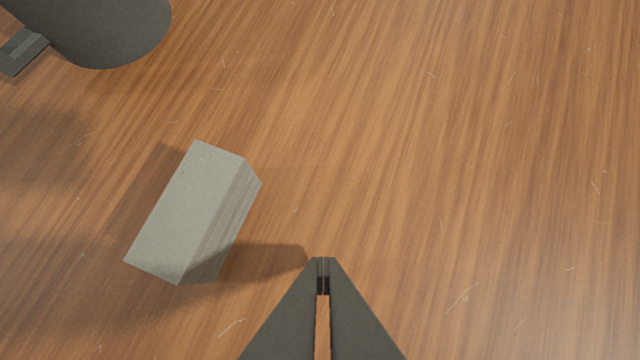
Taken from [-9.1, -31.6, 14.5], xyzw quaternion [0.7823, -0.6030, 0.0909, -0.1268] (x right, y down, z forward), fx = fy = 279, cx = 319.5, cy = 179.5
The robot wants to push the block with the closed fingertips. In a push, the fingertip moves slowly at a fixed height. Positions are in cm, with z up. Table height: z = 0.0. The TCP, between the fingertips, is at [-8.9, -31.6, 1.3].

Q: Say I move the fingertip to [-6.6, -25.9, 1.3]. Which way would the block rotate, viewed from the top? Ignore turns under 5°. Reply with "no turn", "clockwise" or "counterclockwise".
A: counterclockwise

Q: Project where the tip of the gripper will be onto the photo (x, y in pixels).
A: [223, 187]

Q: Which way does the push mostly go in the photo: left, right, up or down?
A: left

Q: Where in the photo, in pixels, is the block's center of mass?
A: [205, 215]

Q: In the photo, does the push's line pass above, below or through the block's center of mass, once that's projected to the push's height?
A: Above it

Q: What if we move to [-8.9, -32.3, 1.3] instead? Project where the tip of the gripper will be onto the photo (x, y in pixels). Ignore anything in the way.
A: [338, 269]

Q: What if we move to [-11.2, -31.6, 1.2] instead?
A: [309, 318]
